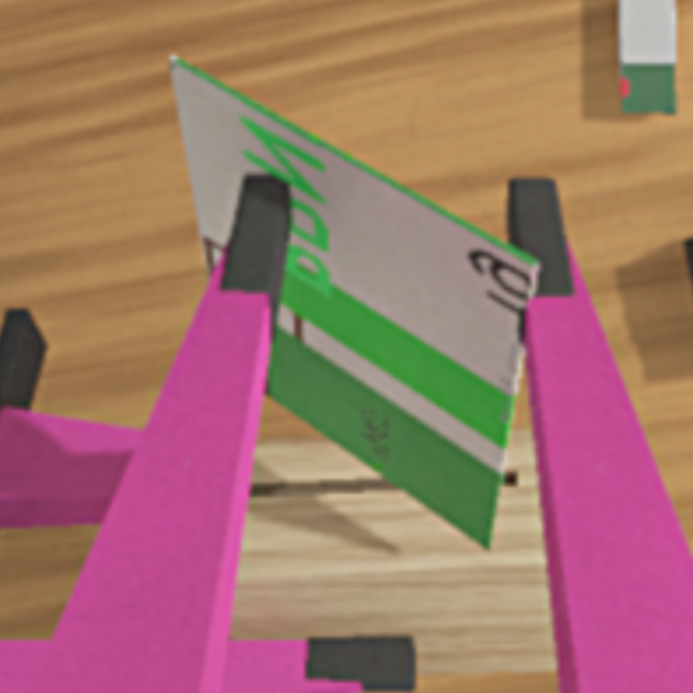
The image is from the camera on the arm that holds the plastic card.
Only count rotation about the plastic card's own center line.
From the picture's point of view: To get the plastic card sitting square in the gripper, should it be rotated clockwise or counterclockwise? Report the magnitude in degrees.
counterclockwise, 31°
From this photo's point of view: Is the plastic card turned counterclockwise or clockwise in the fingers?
clockwise
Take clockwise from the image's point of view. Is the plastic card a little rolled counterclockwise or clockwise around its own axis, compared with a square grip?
clockwise
